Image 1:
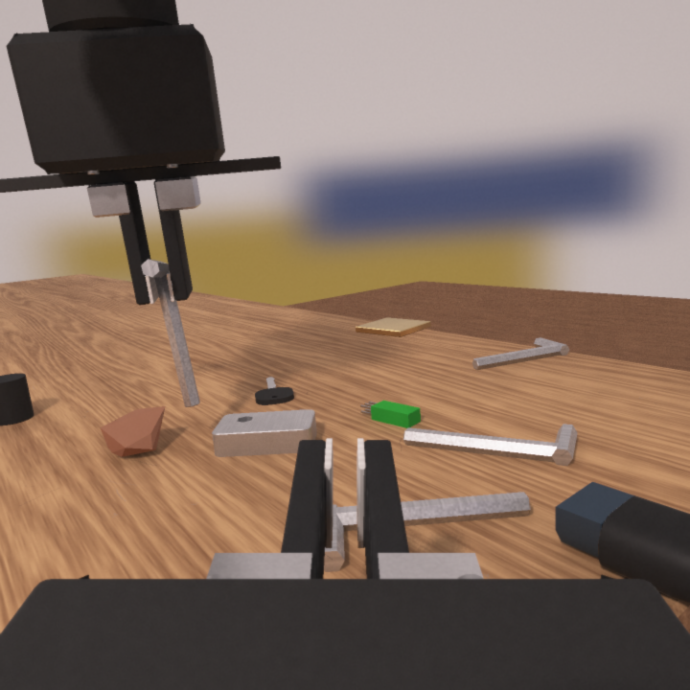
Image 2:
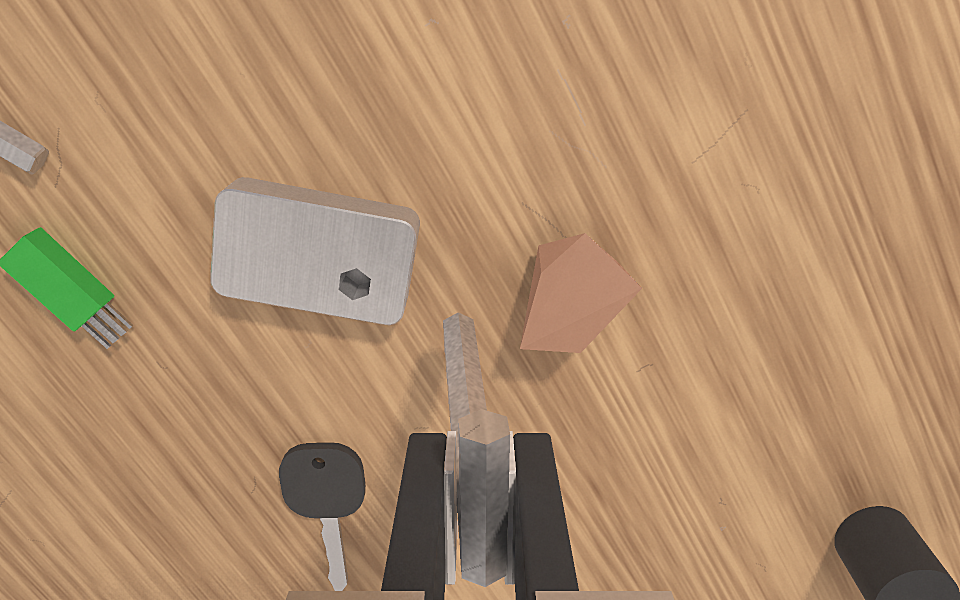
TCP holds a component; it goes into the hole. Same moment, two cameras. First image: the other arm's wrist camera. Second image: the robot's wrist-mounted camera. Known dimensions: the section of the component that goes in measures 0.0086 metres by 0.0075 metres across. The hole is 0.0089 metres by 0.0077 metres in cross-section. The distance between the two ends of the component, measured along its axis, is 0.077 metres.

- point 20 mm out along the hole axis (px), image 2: (340, 316)
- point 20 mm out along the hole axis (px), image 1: (240, 382)
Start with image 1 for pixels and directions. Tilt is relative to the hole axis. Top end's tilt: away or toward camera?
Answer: away
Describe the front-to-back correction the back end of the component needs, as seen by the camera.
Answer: Leaning toward the camera
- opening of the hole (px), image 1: (244, 419)
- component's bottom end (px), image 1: (192, 405)
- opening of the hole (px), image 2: (354, 284)
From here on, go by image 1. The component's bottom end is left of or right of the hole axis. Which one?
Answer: left
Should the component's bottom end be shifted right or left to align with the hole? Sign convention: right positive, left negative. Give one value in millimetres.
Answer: +25.5
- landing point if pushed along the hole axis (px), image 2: (459, 312)
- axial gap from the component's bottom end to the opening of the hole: 8.4 mm
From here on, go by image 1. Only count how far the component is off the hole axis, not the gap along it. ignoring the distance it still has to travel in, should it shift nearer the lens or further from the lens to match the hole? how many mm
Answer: nearer the lens, 10.8 mm
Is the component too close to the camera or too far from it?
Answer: Too far
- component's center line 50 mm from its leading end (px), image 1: (171, 312)
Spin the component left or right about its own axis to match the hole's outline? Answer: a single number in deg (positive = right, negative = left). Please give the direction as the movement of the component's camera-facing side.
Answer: -11
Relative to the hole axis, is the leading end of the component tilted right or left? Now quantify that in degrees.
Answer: right, 5°
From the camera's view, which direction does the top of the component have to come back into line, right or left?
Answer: Right
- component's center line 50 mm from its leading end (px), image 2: (473, 459)
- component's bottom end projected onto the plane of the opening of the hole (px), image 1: (195, 420)
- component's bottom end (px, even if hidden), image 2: (458, 326)
